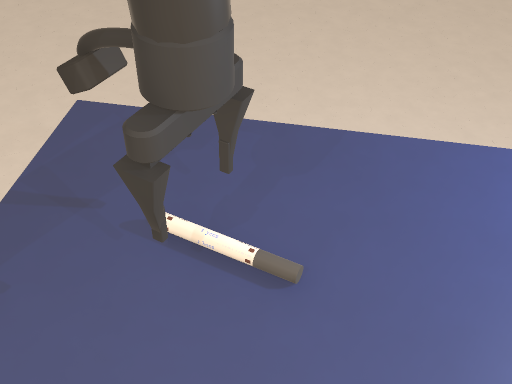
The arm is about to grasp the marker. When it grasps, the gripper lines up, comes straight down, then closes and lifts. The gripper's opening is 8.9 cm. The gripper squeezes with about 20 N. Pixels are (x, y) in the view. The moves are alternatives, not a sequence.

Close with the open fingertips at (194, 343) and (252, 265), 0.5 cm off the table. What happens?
A finger hits the marker on the way in.

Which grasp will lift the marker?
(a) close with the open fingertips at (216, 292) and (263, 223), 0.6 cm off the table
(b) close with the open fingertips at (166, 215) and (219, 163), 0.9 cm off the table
(a)

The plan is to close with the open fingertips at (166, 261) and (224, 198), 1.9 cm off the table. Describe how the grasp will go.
The fingers miss it, and close on air.
